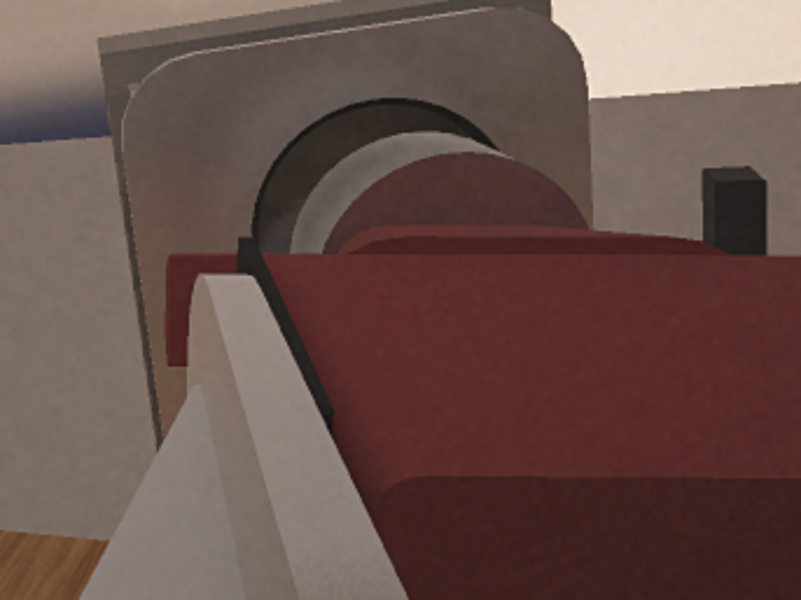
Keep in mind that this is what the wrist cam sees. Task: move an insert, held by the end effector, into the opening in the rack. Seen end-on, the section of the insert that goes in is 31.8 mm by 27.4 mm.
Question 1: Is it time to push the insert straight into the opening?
No. Twist the insert 9° counterclockwise, as seen from its back end. Then guide it straight in.
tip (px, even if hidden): [412, 251]
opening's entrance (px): [384, 229]
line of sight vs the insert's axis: 25°
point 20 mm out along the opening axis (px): [447, 284]
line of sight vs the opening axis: 23°
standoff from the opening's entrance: 9.1 mm
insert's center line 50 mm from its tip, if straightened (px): [695, 498]
